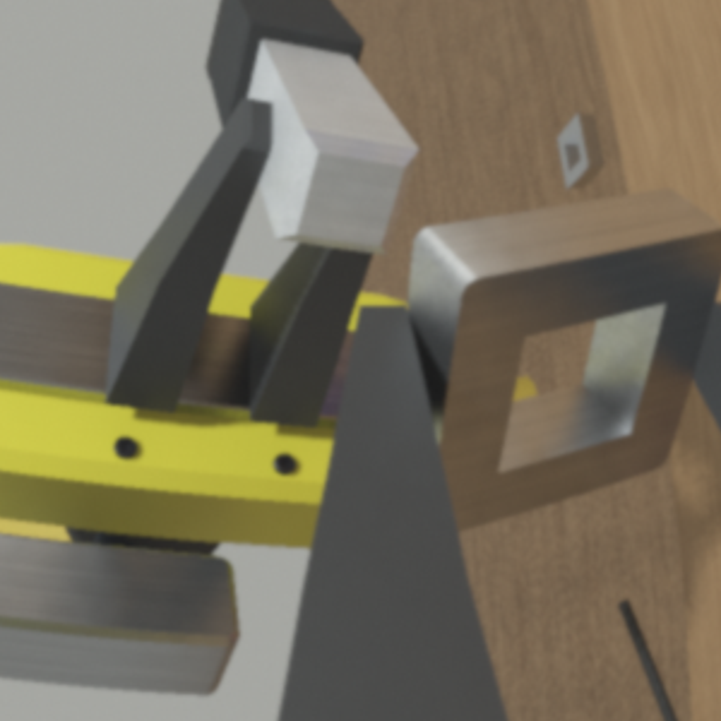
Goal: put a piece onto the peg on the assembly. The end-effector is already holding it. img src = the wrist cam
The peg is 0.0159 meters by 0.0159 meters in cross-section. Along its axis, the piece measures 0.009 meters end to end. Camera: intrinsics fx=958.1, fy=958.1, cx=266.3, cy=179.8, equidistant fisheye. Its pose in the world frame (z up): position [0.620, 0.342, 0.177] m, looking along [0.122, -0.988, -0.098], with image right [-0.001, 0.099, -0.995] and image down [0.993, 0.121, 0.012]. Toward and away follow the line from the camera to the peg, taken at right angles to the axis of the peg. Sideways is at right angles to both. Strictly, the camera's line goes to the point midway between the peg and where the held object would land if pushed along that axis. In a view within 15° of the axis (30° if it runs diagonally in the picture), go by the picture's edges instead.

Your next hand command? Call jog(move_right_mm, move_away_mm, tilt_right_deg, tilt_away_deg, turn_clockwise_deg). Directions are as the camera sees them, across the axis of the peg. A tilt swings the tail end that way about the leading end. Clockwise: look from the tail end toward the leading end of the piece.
jog(-10.3, -6.6, -8, -7, 13)

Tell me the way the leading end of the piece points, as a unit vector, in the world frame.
[-0.31, -0.93, 0.21]

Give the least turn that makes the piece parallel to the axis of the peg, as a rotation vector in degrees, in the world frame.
[10, -3, 2]
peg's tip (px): (350,200)
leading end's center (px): (533,337)
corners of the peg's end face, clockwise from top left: (318,151), (405,166), (380,246), (296,234)
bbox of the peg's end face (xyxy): [296, 151, 405, 246]
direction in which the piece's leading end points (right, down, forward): [-0.30, -0.42, 0.86]
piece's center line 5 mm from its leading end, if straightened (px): (551,364)
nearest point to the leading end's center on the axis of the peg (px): (421,345)
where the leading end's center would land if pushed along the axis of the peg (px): (439,198)
